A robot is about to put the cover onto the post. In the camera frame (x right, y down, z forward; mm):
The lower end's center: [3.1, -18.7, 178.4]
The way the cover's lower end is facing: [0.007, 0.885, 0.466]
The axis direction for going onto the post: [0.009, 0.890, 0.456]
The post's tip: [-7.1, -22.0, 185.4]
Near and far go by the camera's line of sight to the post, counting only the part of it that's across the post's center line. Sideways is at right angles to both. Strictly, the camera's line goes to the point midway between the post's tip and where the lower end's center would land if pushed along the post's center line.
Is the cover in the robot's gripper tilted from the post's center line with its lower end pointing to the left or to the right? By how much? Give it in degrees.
0.1 degrees left
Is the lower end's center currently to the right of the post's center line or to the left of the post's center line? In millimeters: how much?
10.0 mm right
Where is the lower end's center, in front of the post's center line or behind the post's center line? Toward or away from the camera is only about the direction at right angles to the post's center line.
in front
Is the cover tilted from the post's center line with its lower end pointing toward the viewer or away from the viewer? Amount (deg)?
0.6 degrees away
